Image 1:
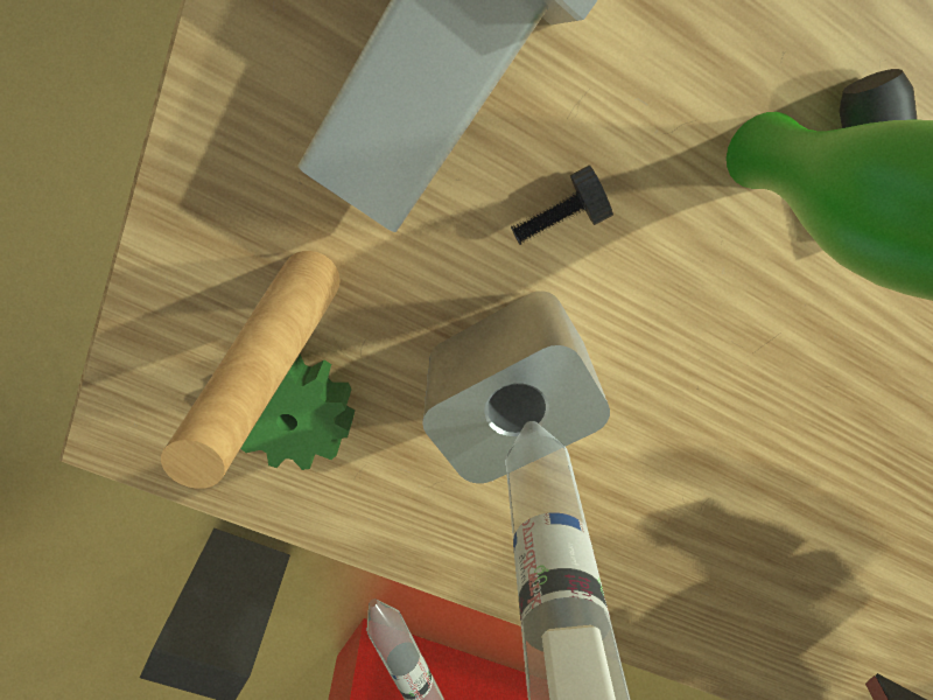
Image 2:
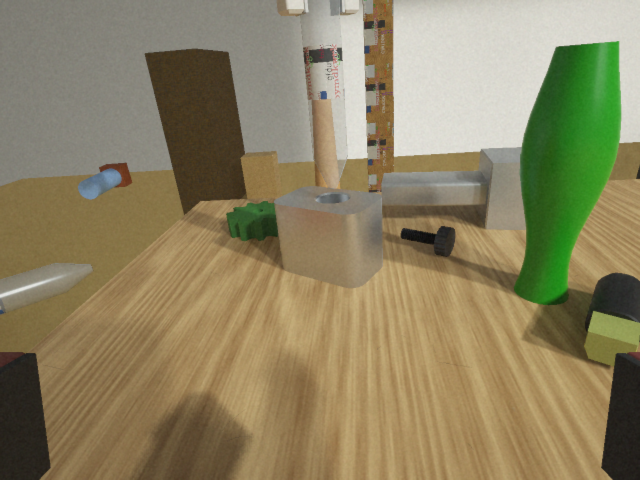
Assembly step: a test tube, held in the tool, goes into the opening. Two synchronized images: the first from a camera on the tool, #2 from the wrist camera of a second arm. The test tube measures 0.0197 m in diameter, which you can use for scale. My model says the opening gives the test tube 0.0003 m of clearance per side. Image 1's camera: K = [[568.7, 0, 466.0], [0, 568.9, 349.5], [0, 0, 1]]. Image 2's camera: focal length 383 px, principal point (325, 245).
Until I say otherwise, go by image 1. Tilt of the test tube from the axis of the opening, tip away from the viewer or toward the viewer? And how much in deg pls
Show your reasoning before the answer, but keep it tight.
Tip at (531, 427)
50 mm back along its center line: (551, 542)
If it were straight, that would be at (552, 542)
The difference has a component of 0.1 px away from the viewer
At about 2.75 px/mm, that's 0.1 / 2.75 = 0.0 mm
Its back end leans asin(0.0 / 50) = 0° that way
=> 0°
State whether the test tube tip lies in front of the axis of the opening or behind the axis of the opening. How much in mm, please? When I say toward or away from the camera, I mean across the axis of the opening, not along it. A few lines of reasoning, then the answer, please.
Image 1: tip at (531, 427), opening at (516, 410)
Image 2: tip at (332, 187), opening at (332, 197)
Let g be the gap along the axis, d the offset away from image 1's camera, and s the offset to the right in image 1
s ≈ 4.1 mm
In image 1 it looks 6.1 mm out along the axis: 0.57 g + 0.82 d - 0.01 s = 6.1
In image 2 it looks 5.7 mm out along the axis: 0.95 g - 0.17 d - 0.25 s = 5.7
Solving: g = 7.5 mm, d = 2.3 mm
=> 2.3 mm behind
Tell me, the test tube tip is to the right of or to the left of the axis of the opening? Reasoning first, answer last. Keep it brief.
Tip at (531, 427), opening at (516, 410)
Gap along the axis ≈ 7.5 mm
Pushed straight in, it lands at (529, 414)
Its miss has a component of 11.8 px to the right
Scale that way ≈ 2.9 px/mm
Offset = 11.8 / 2.9 = 4.1 mm
=> right
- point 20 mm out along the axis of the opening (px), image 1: (522, 446)
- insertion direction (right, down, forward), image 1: [-0.01, -0.48, 0.88]
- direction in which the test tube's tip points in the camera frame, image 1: [0.00, -0.48, 0.88]
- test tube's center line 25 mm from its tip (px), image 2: (329, 144)
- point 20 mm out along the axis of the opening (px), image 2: (330, 164)
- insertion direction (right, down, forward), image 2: [0.08, 0.90, 0.42]
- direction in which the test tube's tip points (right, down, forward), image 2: [0.08, 0.91, 0.42]
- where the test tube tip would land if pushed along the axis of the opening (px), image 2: (333, 199)
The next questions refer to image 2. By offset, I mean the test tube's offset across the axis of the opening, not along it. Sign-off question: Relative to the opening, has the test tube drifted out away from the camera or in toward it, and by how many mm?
In toward the camera, 4.6 mm
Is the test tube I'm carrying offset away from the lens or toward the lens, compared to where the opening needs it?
It's offset toward the lens.
